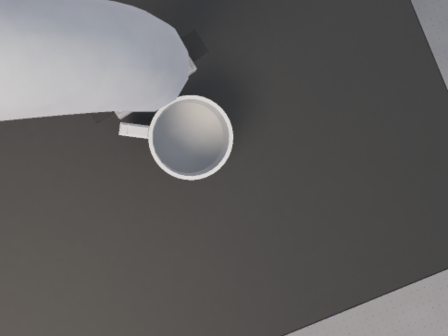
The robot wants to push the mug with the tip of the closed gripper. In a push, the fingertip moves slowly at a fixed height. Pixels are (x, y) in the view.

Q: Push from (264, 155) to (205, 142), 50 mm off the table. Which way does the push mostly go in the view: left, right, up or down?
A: left

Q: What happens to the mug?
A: It slides along with almost no turn.
